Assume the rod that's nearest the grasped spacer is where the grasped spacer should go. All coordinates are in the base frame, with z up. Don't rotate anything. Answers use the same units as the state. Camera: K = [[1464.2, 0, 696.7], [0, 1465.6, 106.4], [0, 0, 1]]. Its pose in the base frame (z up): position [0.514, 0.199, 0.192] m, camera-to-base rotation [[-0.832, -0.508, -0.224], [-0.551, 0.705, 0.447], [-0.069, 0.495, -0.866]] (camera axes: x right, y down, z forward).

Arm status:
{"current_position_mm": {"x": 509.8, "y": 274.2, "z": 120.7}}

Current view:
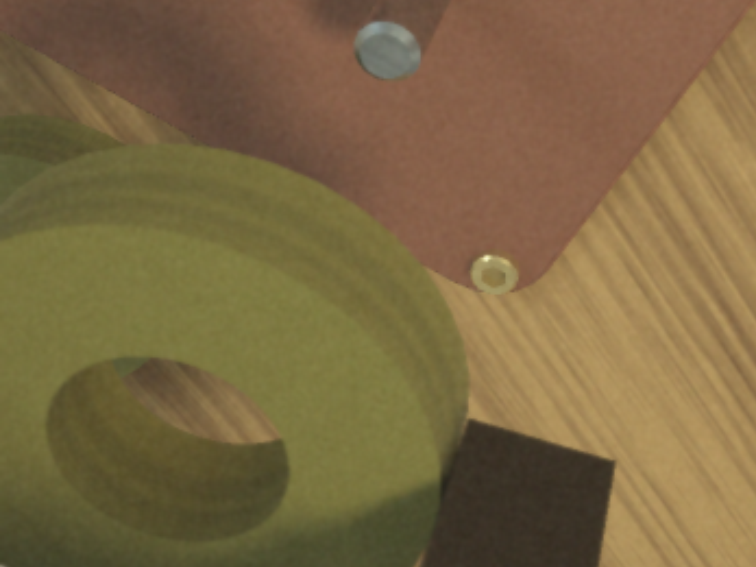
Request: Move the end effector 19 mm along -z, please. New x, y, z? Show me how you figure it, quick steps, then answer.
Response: Now at {"x": 509.8, "y": 274.2, "z": 120.7}
Move by {"x": 0.0, "y": 0.0, "z": -19.0}
x: 509.8 + 0.0 = 509.8
y: 274.2 + 0.0 = 274.2
z: 120.7 - 19.0 = 101.7
Final answer: {"x": 509.8, "y": 274.2, "z": 101.7}

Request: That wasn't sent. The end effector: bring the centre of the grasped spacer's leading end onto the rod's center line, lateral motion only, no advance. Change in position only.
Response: {"x": 0.0, "y": 0.1, "z": 0.0}
